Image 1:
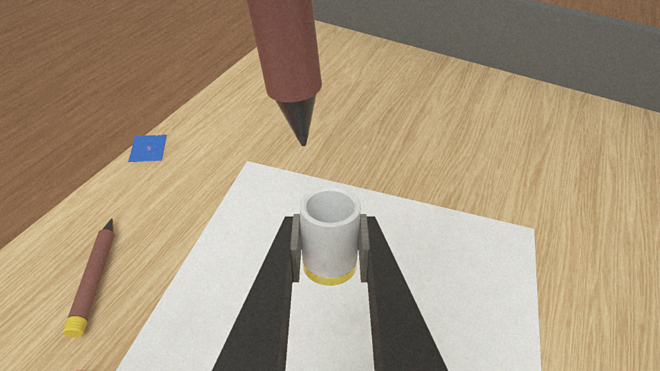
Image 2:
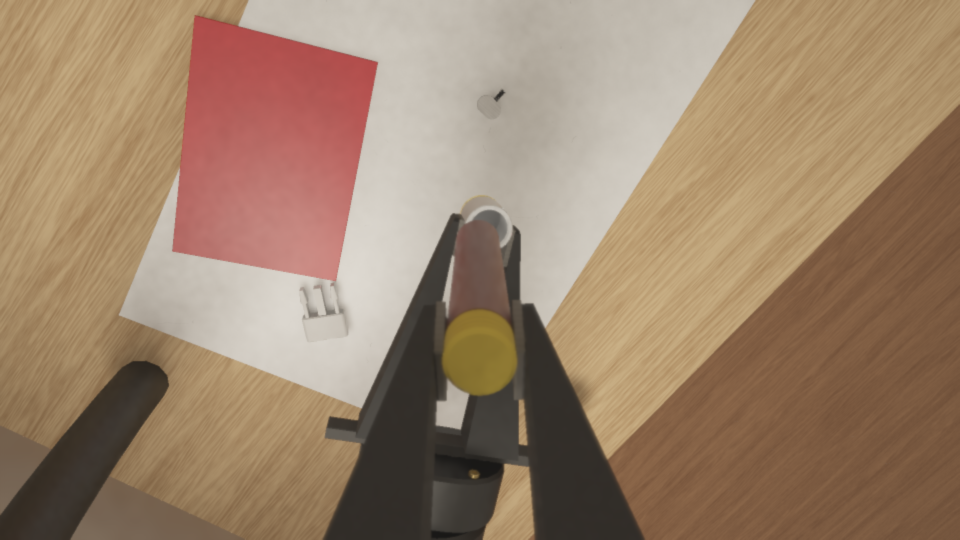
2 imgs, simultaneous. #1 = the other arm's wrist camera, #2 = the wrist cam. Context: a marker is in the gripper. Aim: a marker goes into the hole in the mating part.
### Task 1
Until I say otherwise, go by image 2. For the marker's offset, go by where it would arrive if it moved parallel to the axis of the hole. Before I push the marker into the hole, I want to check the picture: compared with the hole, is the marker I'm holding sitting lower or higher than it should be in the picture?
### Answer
higher
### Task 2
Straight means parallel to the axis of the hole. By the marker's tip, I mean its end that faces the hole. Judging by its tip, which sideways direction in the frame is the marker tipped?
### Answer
Right
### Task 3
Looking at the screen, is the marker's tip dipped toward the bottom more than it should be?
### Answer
No
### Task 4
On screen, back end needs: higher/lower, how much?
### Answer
Higher, 2°
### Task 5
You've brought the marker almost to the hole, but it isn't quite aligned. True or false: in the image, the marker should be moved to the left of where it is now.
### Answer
False
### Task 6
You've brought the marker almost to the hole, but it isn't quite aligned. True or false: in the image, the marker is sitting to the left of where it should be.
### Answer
True
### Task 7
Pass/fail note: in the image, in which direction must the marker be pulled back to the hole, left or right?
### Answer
Right
